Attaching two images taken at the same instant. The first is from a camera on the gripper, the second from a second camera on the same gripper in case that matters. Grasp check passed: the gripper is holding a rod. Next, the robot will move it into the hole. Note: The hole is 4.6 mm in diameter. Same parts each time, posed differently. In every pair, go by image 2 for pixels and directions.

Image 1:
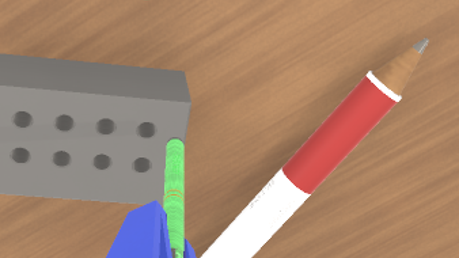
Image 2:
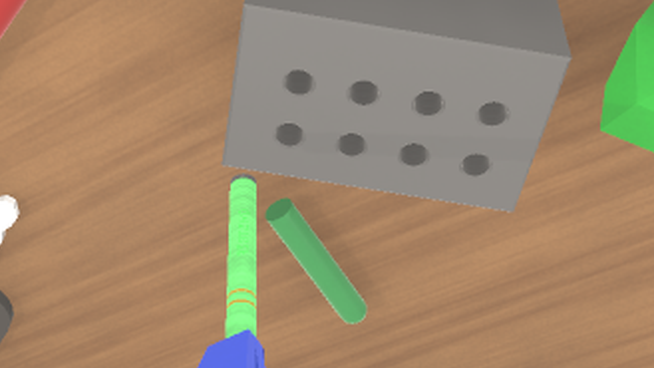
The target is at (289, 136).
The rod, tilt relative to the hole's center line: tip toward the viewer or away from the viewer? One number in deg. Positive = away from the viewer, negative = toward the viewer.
-2
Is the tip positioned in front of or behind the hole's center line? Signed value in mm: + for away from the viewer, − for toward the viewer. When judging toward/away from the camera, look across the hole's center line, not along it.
2
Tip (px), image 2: (243, 183)
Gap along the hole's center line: 11 mm

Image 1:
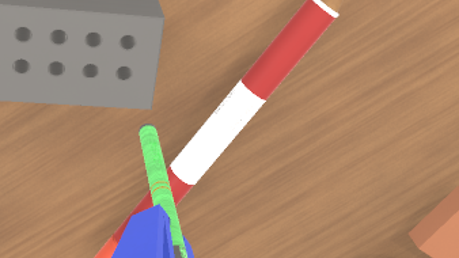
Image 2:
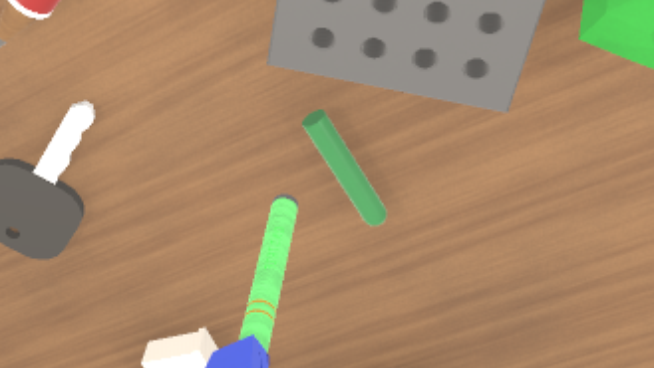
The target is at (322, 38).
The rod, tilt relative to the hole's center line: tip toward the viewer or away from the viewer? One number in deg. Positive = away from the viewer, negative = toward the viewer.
0
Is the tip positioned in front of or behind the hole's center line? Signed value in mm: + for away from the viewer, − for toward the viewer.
0
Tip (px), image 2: (285, 204)
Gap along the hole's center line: 54 mm
